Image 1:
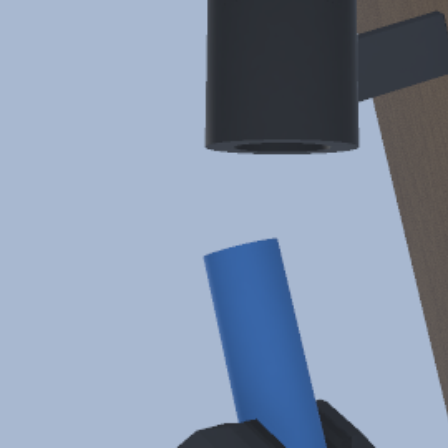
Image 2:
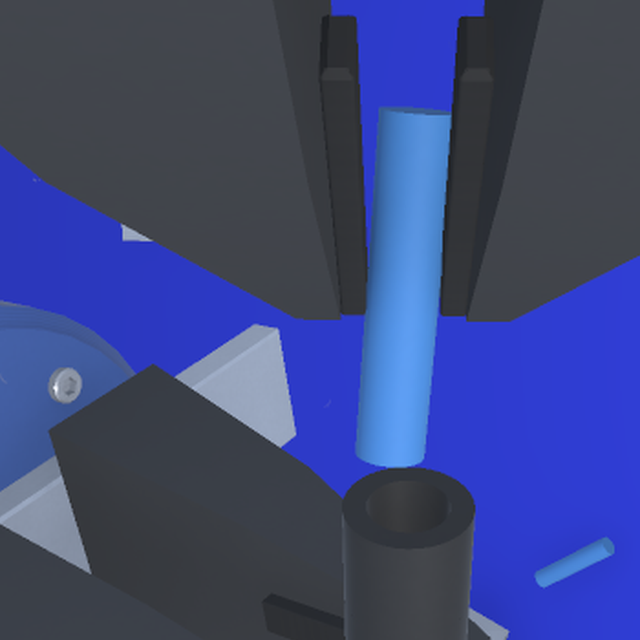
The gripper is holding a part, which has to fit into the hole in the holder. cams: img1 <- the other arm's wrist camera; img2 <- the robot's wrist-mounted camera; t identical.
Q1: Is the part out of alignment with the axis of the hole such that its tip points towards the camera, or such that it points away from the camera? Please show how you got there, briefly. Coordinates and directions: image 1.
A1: If it were straight, the part would be seen about 90° from end-on
It's seen about 86° from end-on
Its back end leans 90 - 86 = 4° towards the camera, so its tip points away from the camera
Final answer: Away
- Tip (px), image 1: (240, 247)
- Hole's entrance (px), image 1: (282, 147)
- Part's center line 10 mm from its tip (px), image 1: (269, 377)
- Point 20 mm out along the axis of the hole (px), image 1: (282, 408)
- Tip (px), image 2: (389, 454)
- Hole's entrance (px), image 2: (408, 505)
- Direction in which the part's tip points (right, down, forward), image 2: [-0.07, 0.93, 0.37]
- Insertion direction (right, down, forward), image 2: [0.00, 0.81, 0.58]
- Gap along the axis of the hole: 8.0 mm
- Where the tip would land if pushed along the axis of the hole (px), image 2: (389, 524)
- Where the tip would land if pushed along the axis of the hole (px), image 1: (241, 147)
